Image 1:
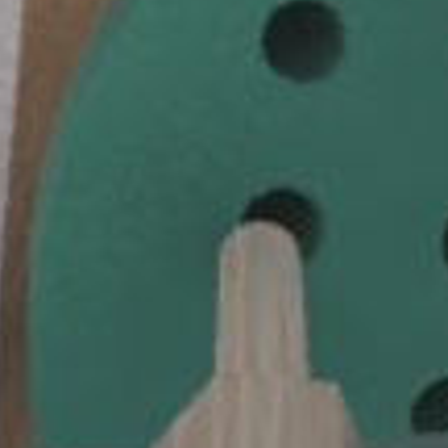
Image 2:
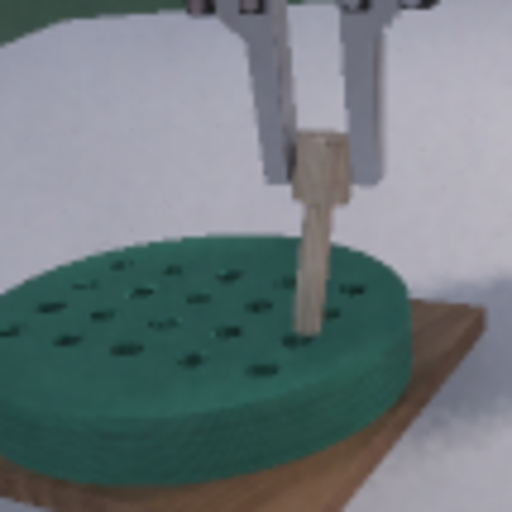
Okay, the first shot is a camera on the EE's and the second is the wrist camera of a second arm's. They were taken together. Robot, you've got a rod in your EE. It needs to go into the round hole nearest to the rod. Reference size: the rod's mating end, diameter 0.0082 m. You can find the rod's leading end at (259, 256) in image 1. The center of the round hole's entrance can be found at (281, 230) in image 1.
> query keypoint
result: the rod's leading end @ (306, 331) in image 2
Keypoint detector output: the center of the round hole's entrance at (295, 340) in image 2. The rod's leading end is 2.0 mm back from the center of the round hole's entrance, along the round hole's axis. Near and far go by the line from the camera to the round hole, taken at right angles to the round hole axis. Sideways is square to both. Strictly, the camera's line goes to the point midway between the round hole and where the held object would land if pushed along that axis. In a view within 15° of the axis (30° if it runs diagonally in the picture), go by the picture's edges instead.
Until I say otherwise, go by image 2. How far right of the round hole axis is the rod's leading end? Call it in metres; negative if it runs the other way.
0.0032
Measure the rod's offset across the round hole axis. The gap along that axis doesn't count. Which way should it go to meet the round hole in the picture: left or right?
Left
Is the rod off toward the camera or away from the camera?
away from the camera
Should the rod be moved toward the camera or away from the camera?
toward the camera
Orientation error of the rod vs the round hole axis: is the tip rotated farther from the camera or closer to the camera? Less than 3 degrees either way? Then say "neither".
neither
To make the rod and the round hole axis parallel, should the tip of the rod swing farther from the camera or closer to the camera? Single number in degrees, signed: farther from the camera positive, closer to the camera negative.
2
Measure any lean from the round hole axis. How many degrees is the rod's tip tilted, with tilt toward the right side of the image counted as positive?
-10°
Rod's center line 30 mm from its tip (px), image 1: (262, 402)
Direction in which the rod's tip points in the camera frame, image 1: [0.17, -0.29, 0.94]
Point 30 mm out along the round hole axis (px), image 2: (286, 240)
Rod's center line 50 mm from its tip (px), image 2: (323, 159)
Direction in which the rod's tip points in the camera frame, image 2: [-0.10, 0.94, 0.33]
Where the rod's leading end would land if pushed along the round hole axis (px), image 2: (306, 337)
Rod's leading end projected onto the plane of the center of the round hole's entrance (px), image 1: (256, 250)
